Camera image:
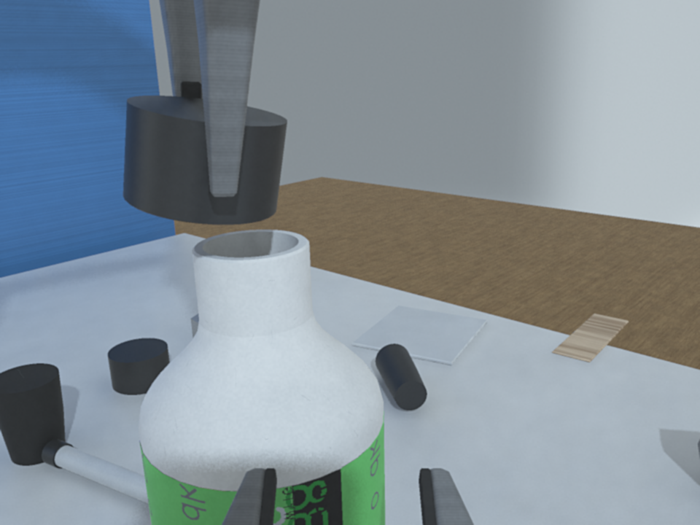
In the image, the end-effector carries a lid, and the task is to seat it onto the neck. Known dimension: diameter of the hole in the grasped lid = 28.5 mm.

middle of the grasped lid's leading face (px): [201, 201]
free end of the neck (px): [251, 243]
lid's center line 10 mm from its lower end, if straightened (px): [197, 155]
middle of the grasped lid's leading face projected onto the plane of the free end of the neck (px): [206, 253]
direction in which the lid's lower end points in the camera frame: [-0.15, 0.93, 0.33]
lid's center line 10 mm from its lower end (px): [205, 156]

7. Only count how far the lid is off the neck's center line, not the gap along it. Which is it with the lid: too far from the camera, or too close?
Too close to the camera, 6 mm.
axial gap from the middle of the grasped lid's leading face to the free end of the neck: 12 mm

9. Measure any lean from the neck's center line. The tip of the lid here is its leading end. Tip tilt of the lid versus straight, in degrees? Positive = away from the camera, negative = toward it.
+4°

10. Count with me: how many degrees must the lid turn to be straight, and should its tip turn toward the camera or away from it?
4 degrees, toward the camera.

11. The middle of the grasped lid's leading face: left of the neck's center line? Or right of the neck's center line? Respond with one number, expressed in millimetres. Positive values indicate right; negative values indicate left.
-10

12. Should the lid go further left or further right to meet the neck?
right

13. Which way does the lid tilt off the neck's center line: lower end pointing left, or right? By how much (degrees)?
left, 10 degrees

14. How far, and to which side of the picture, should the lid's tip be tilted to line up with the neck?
10° to the right
